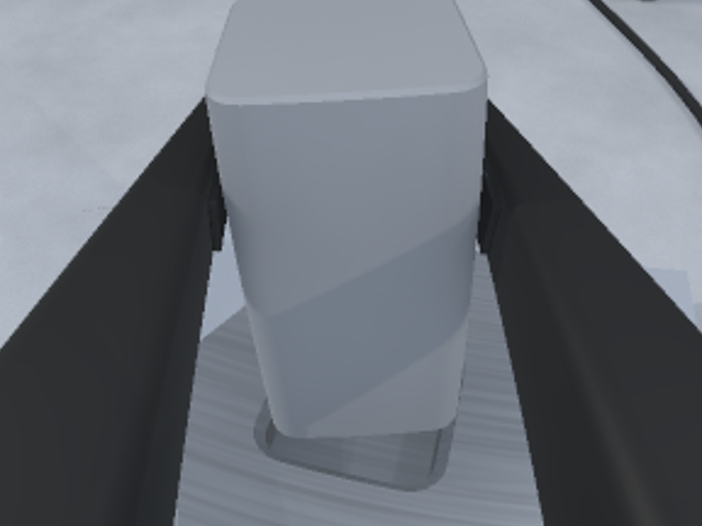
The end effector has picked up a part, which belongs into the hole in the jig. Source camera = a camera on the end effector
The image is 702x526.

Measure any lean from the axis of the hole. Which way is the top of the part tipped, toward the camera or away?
away

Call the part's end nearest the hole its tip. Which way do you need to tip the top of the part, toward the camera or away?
toward
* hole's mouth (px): (364, 399)
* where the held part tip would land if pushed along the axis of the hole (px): (357, 397)
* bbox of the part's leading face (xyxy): [275, 301, 456, 436]

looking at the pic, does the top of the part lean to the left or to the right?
left

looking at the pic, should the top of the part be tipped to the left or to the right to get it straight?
right
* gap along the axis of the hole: 11 mm
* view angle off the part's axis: 36°

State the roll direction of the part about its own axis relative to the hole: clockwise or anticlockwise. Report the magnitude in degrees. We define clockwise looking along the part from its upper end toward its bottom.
anticlockwise, 16°

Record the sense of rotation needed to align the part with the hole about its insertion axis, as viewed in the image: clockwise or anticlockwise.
clockwise
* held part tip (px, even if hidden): (362, 366)
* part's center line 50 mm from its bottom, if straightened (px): (390, 142)
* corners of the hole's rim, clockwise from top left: (308, 321), (457, 352), (430, 486), (257, 444)
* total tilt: 6°
